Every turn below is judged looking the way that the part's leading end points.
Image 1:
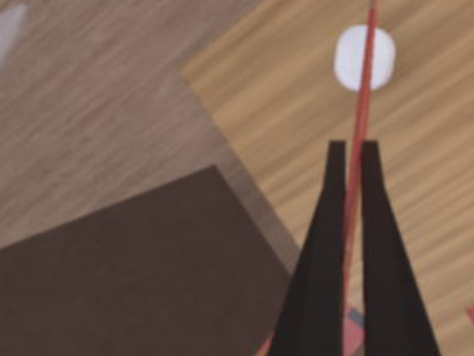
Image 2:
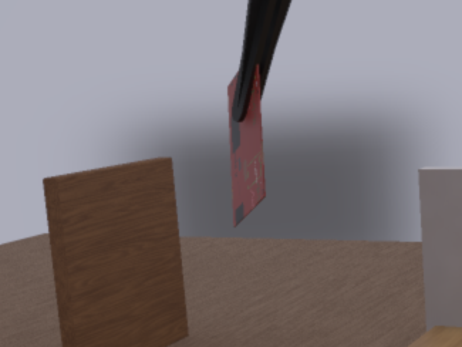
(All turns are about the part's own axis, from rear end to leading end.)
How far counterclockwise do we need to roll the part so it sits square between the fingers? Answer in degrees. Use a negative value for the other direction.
7
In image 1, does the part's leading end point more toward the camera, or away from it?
Away
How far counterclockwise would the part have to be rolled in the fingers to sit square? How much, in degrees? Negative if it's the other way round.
7
